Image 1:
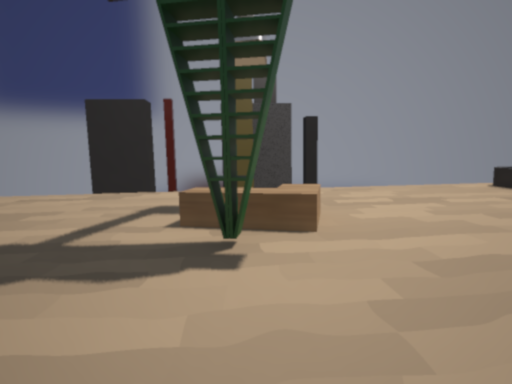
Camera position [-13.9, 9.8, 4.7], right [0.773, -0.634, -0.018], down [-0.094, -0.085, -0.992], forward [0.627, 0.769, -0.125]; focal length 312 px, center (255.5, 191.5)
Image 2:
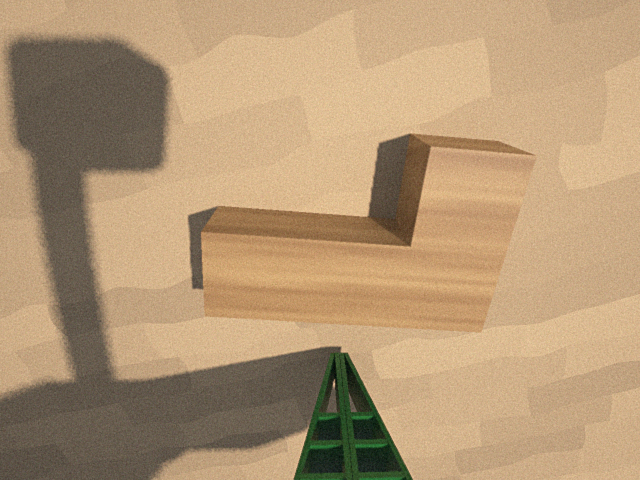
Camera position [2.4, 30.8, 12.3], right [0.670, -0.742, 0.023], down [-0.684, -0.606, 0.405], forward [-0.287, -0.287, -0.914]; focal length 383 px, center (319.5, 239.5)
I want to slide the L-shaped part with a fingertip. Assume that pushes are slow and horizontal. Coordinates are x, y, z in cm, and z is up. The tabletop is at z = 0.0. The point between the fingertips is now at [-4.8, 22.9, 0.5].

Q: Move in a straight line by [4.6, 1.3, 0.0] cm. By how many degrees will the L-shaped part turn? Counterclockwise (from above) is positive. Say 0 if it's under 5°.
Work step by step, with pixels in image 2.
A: The push goes from [338, 365] to [403, 269].
In image 2, it goes mostly up.
The center of mass is at [372, 250]. Projected to the push's height, it's at [369, 242].
The push's line passes right of the center of mass.
Pushing up, right of the center of mass, turns it counterclockwise.
Answer: 15
